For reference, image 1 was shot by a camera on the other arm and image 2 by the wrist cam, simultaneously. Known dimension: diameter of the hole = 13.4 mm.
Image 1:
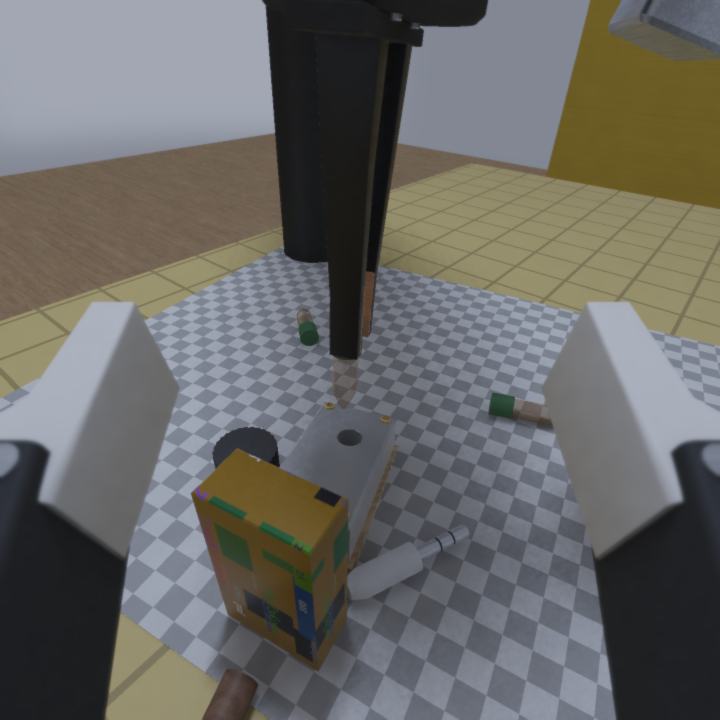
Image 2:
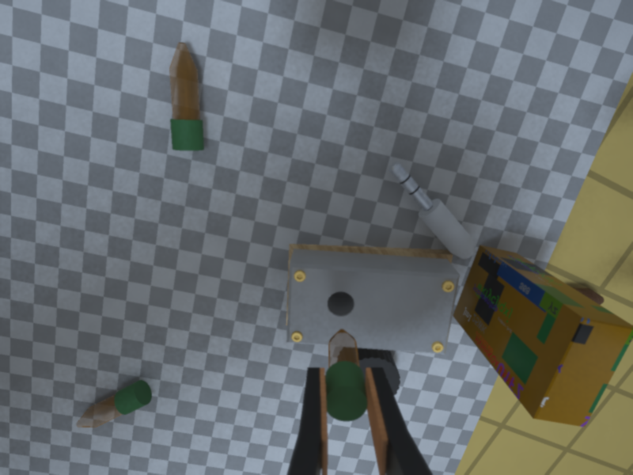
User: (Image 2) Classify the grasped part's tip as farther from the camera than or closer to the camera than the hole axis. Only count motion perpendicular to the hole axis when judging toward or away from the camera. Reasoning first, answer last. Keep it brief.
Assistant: Image 2: tip at (341, 331), hole at (340, 304)
Image 1: tip at (343, 407), hole at (349, 437)
Let g be the gap along the axis, d the offset away from image 2's camera, and s the offset to the right in image 2
s ≈ 0.0 mm
In image 2 it looks 12.4 mm out along the axis: 0.46 g + 0.89 d = 12.4
In image 1 it looks 15.0 mm out along the axis: 0.77 g + 0.12 d - 0.63 s = 15.0
Solving: g = 18.8 mm, d = 4.2 mm
=> farther
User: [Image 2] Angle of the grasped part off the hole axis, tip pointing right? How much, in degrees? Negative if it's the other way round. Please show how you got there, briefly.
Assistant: Tip at (341, 331)
30 mm back along its center line: (344, 373)
If it were straight, that would be at (343, 374)
The difference has a component of 0.6 px right
At about 2.64 px/mm, that's 0.6 / 2.64 = 0.2 mm
Its tail end leans asin(0.2 / 30) = 0° that way
=> 0
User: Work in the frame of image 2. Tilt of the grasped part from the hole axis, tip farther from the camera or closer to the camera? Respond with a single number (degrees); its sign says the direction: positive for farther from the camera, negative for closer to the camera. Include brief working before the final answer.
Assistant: Tip at (341, 331)
30 mm back along its center line: (344, 373)
If it were straight, that would be at (343, 374)
The difference has a component of 0.7 px closer to the camera
At about 2.23 px/mm, that's 0.7 / 2.23 = 0.3 mm
Its tail end leans asin(0.3 / 30) = 1° that way, so its tip points farther from the camera
=> 1
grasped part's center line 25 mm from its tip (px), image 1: (345, 365)
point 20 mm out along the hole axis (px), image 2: (341, 325)
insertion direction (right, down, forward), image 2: [0.05, -0.29, 0.96]
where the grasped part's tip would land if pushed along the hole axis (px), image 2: (340, 311)
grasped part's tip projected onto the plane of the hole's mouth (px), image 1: (342, 435)
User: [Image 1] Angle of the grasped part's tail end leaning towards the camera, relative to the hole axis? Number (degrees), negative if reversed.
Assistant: 1
